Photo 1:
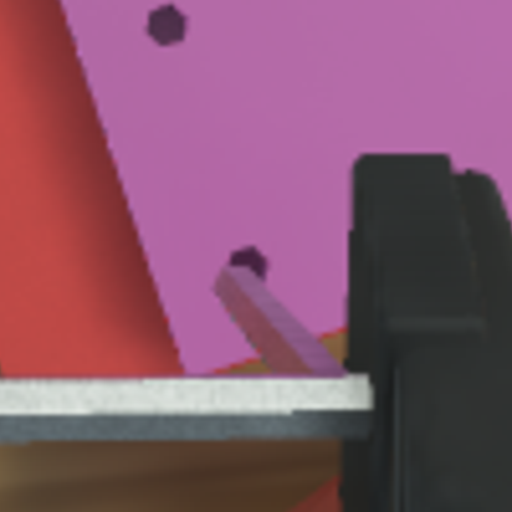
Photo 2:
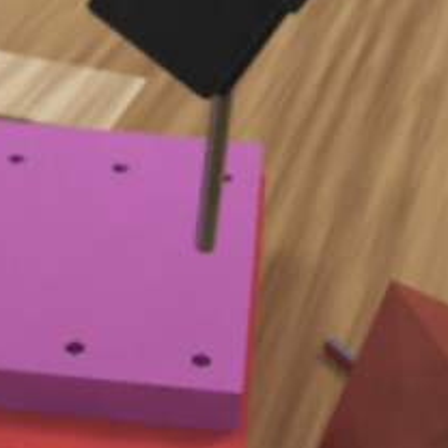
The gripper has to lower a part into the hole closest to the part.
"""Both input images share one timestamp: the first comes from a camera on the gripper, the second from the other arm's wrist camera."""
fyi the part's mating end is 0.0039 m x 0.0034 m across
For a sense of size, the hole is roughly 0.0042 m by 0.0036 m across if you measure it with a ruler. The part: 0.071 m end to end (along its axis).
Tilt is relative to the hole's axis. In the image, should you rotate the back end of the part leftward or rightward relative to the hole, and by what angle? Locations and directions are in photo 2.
Leftward, 2°
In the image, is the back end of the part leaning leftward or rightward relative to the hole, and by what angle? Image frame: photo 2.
Rightward, 2°
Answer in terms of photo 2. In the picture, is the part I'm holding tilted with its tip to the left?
Yes
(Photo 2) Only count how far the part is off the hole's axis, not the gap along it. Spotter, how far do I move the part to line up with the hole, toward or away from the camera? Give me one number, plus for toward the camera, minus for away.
-2.9 mm
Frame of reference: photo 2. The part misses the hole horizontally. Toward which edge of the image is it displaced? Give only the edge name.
left
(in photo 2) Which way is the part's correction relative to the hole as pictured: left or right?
Right
